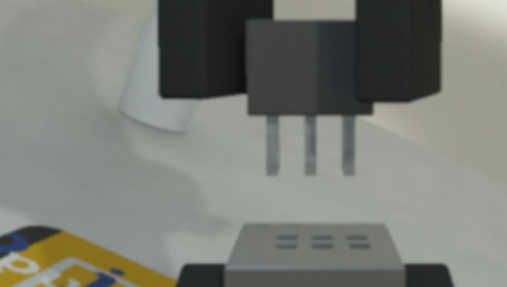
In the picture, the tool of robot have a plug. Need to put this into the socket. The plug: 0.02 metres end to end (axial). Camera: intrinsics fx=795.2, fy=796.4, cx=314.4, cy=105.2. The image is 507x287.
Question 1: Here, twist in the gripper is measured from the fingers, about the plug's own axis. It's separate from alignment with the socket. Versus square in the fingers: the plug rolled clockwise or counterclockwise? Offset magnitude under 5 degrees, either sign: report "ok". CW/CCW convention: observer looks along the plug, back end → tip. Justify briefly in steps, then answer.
Across its tip, its midline runs from (267, 172) to (354, 172)
Square in the fingers, that would run from (270, 170) to (352, 173)
So it's rolled about 17° counterclockwise
Answer: counterclockwise
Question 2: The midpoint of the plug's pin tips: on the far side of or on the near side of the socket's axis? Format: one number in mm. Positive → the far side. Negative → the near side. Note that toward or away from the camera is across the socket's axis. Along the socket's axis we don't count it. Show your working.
Tip at (310, 172), socket at (322, 241)
Gap along the axis ≈ 10.6 mm
Pushed straight in, it lands at (310, 249)
Its miss has a component of 8.6 px to the near side
Scale that way ≈ 1.69 px/mm
Offset = 8.6 / 1.69 = 5.1 mm
Answer: -5.1
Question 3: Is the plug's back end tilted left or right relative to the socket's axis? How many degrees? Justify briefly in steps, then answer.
Tip at (310, 172)
20 mm back along its center line: (310, 23)
If it were straight, that would be at (310, 23)
The difference has a component of 0.0 px left
At about 7.48 px/mm, that's 0.0 / 7.48 = 0.0 mm
Its back end leans asin(0.0 / 20) = 0° that way
Answer: 0 degrees
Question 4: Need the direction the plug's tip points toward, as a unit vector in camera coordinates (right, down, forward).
[0.00, 1.00, 0.06]
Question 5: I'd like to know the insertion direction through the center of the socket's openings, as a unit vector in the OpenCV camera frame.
[0.00, 1.00, 0.06]
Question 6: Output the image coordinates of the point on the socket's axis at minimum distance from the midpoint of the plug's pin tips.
(322, 166)
